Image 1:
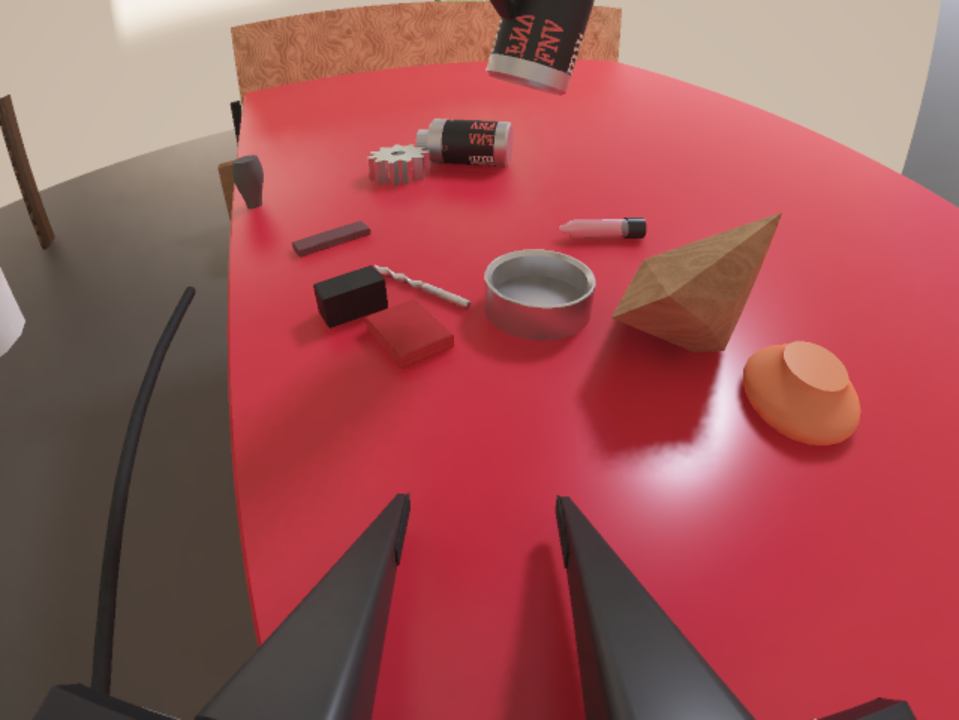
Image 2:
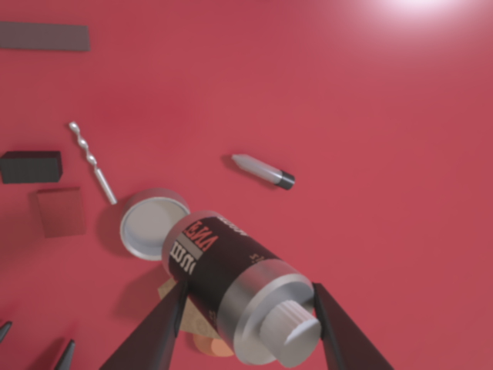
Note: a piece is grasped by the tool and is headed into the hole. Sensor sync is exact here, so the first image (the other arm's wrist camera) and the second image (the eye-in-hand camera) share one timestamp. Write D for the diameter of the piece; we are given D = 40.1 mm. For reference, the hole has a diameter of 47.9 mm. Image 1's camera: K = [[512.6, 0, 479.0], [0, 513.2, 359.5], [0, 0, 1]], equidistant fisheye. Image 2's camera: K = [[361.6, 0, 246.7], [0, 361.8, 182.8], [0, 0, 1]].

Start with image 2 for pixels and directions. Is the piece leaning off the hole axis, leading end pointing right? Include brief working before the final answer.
Leading end at [195, 244]
50 mm back along its center line: [250, 296]
If it were straight, that would be at [215, 307]
The difference has a component of 38.3 px right
At about 2.41 px/mm, that's 38.3 / 2.41 = 15.9 mm
Its tail end leans asin(15.9 / 50) = 19° that way, so its leading end points left
Answer: no
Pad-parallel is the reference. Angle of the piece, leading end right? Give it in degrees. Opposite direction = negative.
-36
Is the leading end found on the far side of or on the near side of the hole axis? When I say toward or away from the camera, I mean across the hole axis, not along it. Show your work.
Image 2: leading end at [195, 244], hole at [157, 230]
Image 1: leading end at [525, 85], hole at [540, 275]
Let g be the gap along the axis, d the offset away from image 2's camera, and s the offset to the right in image 2
s ≈ 20.7 mm
In image 2 it looks 10.4 mm out along the axis: 0.48 g + 0.87 d - 0.07 s = 10.4
In image 1 it looks 92.5 mm out along the axis: 0.86 g - 0.33 d + 0.39 s = 92.5
Solving: g = 85.3 mm, d = -33.5 mm
Answer: near side
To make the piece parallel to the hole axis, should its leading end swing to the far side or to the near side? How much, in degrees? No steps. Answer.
far side, 2°
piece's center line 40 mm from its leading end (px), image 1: [547, 10]
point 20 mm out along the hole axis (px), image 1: [543, 239]
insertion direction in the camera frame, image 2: [-0.29, -0.37, 0.89]
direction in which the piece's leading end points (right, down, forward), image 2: [-0.58, -0.31, 0.75]
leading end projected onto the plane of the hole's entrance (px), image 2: [177, 184]
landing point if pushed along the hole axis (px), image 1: [519, 239]
